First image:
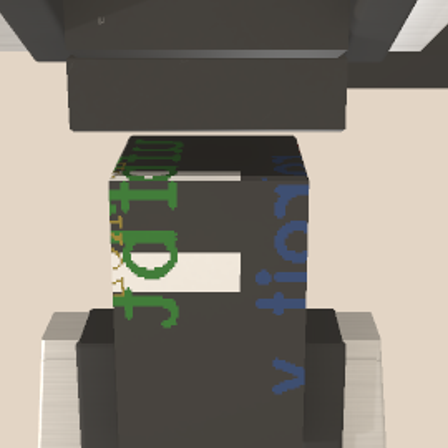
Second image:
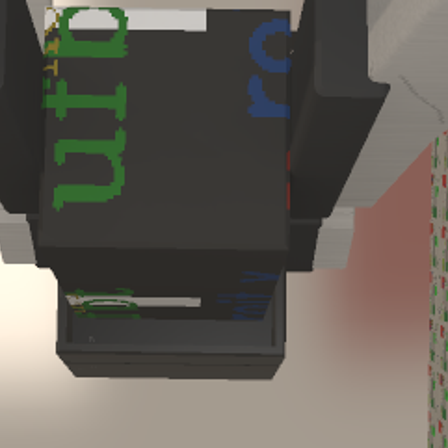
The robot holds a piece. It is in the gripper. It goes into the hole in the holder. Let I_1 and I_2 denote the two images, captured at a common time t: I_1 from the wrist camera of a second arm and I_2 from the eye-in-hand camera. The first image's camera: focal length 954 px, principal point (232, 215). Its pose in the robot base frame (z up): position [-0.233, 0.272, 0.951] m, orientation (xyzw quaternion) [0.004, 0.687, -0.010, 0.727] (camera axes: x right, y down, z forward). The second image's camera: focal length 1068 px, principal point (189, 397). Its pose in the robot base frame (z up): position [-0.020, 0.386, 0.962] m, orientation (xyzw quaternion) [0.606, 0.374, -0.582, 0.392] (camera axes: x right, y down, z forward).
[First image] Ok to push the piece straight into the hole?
Yes. It's lined up and straight, so push it straight in.
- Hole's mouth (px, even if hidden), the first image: (210, 107)
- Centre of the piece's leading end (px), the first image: (210, 153)
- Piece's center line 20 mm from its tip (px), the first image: (211, 289)
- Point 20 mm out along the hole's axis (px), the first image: (211, 246)
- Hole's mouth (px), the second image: (172, 242)
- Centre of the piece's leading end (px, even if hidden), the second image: (172, 230)
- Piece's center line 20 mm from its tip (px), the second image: (169, 186)
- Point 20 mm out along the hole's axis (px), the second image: (170, 201)
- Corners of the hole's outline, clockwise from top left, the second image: (71, 140), (277, 143), (275, 346), (66, 343)
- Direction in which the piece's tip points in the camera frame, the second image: [0.00, 0.11, 0.99]
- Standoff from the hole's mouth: 6.5 mm
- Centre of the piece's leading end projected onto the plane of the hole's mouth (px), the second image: (172, 242)
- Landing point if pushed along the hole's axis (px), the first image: (210, 107)
